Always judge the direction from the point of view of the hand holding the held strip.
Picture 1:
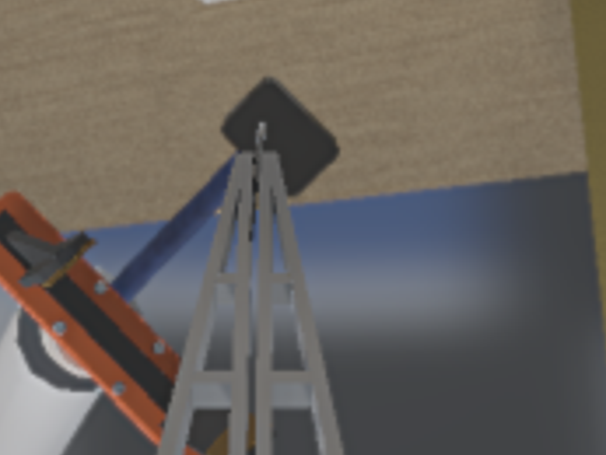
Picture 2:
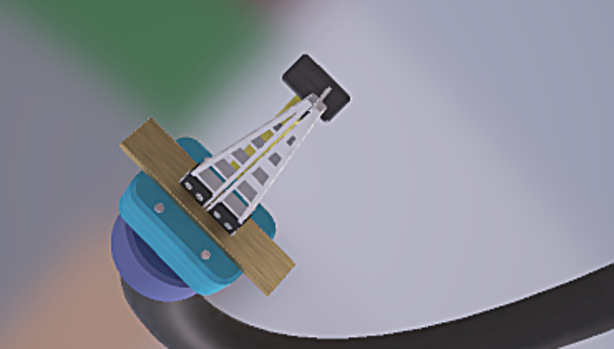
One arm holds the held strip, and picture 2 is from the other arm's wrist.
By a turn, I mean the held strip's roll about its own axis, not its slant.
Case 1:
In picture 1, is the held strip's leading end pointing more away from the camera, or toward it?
Away
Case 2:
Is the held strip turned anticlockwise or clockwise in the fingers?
Clockwise
